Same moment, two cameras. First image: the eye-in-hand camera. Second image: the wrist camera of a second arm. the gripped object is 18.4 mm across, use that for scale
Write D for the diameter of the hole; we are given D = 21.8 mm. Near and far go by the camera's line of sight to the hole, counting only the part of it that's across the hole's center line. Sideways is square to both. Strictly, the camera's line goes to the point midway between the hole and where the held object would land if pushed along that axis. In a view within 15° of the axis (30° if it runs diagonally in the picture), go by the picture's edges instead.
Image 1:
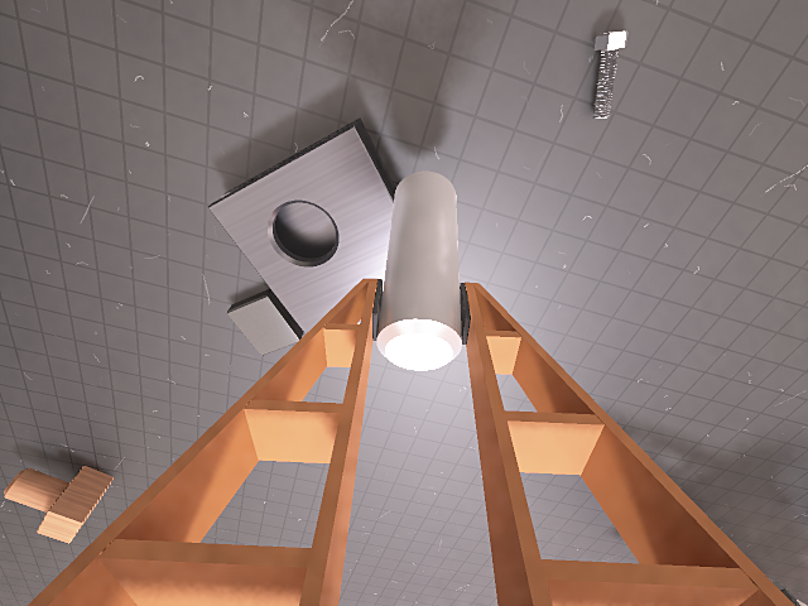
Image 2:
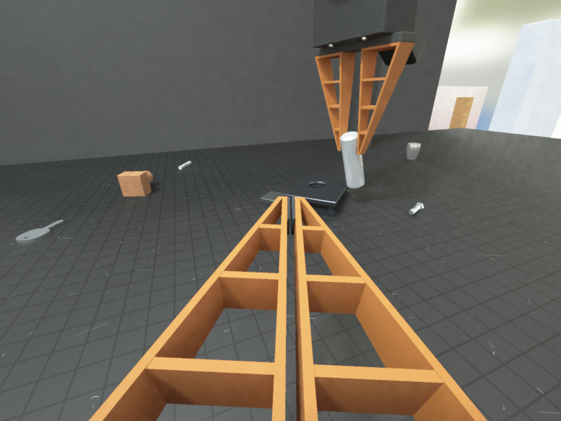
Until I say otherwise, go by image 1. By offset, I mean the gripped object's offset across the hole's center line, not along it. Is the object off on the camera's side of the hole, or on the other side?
the camera's side
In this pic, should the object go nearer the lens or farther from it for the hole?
Farther
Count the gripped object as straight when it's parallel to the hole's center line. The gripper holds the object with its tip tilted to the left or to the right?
The tip is tilted to the left.
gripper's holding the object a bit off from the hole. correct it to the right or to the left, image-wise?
to the left
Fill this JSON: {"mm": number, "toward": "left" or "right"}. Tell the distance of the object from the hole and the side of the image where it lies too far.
{"mm": 32.5, "toward": "right"}
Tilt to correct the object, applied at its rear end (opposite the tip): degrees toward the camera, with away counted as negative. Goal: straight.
17°
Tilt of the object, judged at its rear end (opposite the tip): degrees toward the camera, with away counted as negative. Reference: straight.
-17°
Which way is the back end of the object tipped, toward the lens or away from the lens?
Away from the lens
